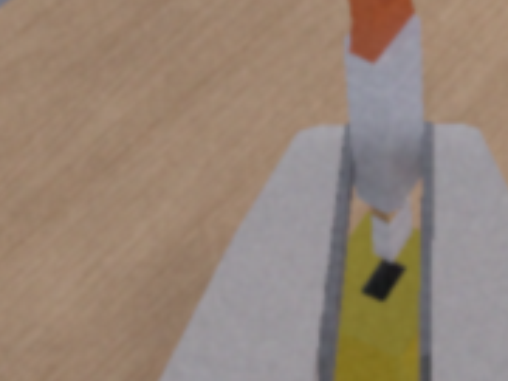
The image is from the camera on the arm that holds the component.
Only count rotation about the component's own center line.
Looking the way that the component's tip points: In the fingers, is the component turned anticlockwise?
no

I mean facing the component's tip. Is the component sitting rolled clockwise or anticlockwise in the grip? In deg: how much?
31° anticlockwise

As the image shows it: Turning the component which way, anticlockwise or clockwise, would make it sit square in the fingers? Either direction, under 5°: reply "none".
anticlockwise

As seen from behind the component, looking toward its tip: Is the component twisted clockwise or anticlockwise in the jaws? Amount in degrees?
31° clockwise
